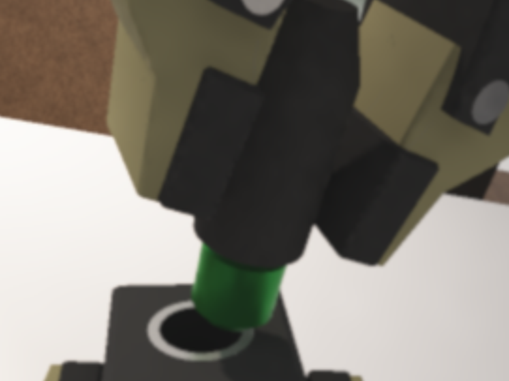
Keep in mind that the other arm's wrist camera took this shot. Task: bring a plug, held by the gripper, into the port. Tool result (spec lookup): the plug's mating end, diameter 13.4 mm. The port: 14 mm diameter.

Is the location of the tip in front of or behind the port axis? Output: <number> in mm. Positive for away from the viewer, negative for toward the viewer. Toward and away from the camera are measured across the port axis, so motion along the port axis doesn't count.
0.4
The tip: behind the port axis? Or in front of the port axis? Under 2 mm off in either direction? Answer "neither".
neither
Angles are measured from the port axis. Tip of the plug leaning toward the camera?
No
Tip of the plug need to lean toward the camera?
Yes
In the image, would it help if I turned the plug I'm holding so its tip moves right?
Yes
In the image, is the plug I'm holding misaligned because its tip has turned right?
No
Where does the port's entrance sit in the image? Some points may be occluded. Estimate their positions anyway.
[200, 329]
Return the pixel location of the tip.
[229, 313]
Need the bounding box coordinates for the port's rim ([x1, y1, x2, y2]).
[159, 306, 242, 353]
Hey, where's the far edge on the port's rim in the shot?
[202, 306]
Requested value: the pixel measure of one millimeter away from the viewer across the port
3.4
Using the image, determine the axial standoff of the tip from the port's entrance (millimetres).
2.8 mm
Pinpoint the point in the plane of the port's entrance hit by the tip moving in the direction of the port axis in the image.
[228, 328]
